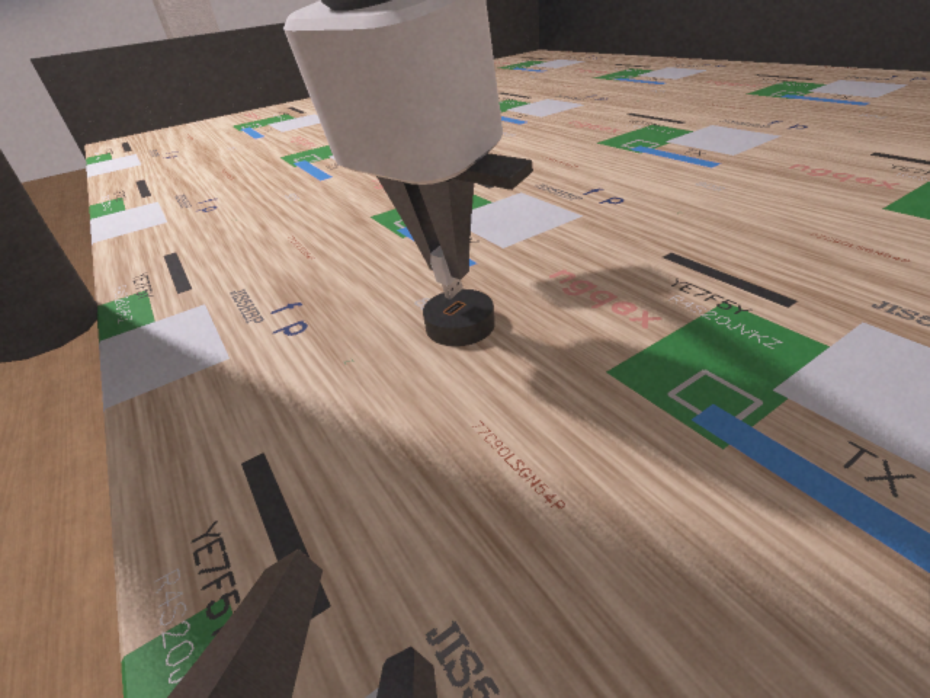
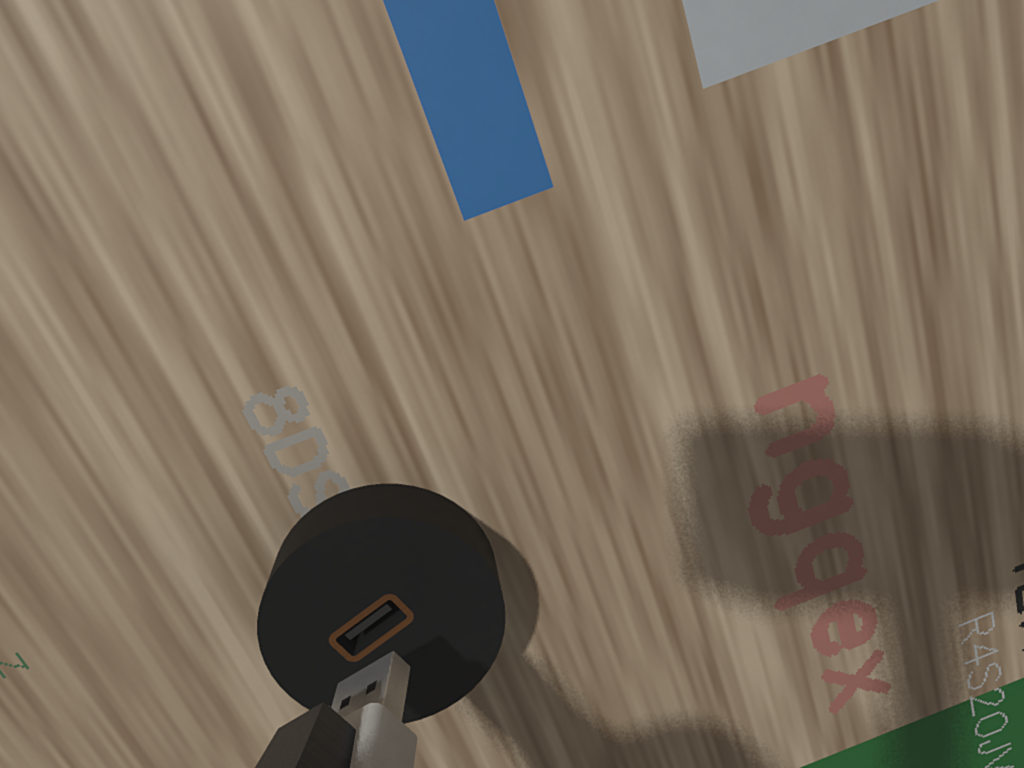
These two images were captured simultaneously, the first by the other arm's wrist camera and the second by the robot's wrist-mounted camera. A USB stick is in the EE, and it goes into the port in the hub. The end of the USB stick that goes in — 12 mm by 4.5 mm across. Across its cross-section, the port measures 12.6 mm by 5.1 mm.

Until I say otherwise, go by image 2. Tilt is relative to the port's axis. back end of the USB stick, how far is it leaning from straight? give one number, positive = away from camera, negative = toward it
+7°

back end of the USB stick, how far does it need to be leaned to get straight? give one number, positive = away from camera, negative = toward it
-7°

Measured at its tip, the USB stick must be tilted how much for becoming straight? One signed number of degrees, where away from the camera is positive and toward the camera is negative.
+7°

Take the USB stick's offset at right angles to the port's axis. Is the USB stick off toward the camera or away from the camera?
away from the camera

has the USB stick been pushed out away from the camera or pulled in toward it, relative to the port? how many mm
pushed out away from the camera, 0.6 mm

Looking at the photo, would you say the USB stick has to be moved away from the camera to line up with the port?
No

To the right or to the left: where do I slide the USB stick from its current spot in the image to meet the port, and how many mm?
To the left, 1.1 mm

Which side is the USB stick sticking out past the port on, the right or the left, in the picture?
right

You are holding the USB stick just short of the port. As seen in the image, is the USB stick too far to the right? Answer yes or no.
Yes

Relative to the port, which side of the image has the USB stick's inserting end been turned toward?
Right

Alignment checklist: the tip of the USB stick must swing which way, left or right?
left

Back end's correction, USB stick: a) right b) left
a
